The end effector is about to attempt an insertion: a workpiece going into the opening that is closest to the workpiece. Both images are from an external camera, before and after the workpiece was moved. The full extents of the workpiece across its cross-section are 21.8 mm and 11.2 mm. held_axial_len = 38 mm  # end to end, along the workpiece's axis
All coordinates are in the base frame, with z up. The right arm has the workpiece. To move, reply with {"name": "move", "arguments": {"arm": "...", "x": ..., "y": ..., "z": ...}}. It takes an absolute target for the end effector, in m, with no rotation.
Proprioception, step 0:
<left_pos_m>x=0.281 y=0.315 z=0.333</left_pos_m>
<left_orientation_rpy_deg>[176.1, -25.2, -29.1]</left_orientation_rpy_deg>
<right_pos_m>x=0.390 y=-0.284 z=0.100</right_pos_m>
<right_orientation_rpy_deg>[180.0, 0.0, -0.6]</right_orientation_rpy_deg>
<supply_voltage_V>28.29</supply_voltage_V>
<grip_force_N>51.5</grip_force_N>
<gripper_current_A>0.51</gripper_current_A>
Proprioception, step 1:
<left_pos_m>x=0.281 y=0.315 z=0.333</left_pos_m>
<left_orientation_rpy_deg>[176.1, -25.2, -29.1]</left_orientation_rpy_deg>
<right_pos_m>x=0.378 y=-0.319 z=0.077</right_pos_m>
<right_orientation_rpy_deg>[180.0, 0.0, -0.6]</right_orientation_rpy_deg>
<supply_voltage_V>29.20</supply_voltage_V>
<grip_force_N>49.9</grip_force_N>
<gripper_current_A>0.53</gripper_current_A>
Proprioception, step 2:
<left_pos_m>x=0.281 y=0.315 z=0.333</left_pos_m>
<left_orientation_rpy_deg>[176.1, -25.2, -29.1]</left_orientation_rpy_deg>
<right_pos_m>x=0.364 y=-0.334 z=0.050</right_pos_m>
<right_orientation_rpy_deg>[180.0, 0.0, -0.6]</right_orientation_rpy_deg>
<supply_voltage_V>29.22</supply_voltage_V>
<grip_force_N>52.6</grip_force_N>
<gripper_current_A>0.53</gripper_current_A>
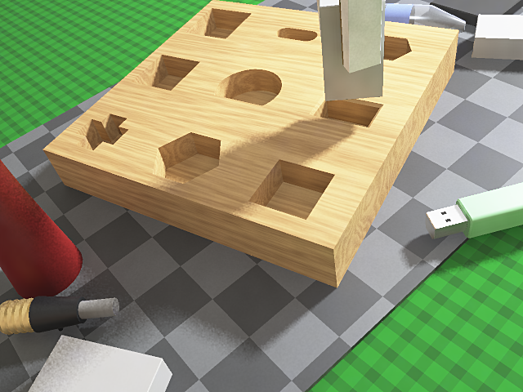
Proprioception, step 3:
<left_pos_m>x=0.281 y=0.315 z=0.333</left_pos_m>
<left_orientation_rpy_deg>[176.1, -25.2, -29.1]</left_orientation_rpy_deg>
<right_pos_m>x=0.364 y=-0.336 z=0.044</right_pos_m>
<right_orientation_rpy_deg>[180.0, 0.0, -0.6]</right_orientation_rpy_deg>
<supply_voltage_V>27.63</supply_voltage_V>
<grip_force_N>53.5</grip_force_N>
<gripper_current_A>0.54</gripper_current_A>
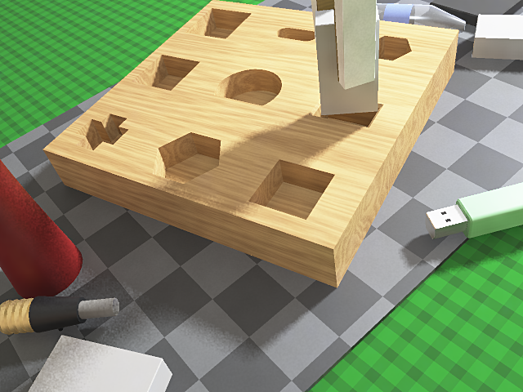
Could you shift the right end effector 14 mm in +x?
{"name": "move", "arguments": {"arm": "right", "x": 0.378, "y": -0.336, "z": 0.044}}

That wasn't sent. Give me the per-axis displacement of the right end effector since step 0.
x=-0.026 y=-0.052 z=-0.056
